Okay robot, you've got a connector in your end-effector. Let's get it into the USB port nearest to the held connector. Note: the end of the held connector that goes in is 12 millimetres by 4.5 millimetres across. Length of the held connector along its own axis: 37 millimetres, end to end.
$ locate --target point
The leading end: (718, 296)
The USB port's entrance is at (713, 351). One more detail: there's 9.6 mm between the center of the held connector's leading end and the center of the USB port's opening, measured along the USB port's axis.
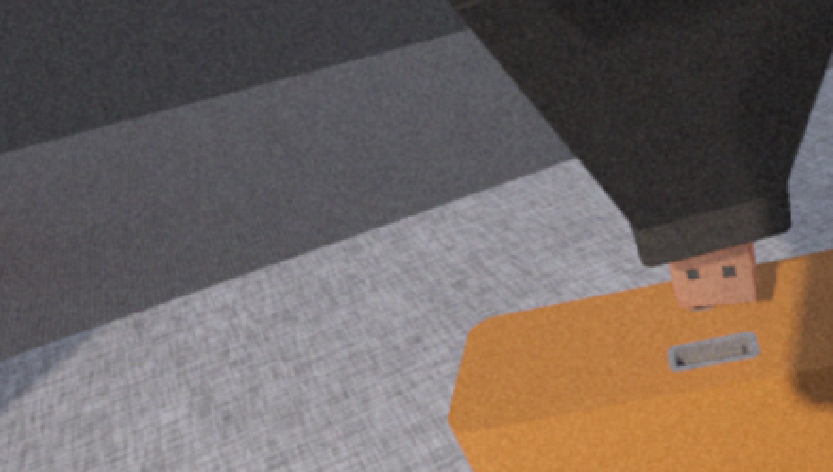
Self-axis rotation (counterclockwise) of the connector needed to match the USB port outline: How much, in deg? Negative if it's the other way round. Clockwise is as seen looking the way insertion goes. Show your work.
Across its leading end, its midline runs from (679, 299) to (758, 293)
Matched to the USB port, that would run from (679, 305) to (757, 288)
So it's rolled about 14° clockwise
=> 14
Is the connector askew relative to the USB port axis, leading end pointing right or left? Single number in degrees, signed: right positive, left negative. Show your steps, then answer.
Leading end at (718, 296)
10 mm back along its center line: (708, 238)
If it were straight, that would be at (709, 237)
The difference has a component of 1.9 px left
At about 7.08 px/mm, that's 1.9 / 7.08 = 0.3 mm
Its rear end leans asin(0.3 / 10) = 2° that way, so its leading end points right
=> 2
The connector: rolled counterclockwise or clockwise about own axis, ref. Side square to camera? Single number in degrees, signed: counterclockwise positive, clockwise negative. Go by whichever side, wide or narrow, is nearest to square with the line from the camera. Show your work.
Across its leading end, its midline runs from (679, 299) to (758, 293)
Square to the camera, that would run from (679, 304) to (757, 289)
So it's rolled about 12° clockwise
=> -12
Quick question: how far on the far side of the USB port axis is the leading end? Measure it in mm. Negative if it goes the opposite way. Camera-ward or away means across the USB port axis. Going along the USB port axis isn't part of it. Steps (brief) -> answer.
Leading end at (718, 296), USB port at (713, 351)
Gap along the axis ≈ 9.6 mm
Pushed straight in, it lands at (725, 347)
Its miss has a component of 2.1 px away from the camera
Scale that way ≈ 3.7 px/mm
Offset = 2.1 / 3.7 = 0.6 mm
=> 0.6
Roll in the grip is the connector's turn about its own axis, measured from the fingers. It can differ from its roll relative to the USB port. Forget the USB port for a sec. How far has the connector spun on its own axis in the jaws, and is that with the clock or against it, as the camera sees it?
14 degrees with the clock
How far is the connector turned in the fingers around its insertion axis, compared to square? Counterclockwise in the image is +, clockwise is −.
-14°
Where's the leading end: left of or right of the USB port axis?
right
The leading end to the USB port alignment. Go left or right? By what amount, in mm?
left, 2.1 mm
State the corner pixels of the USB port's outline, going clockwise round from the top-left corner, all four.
(673, 350), (748, 335), (753, 353), (676, 367)
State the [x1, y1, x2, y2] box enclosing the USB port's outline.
[673, 335, 753, 367]
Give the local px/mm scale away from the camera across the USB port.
3.7
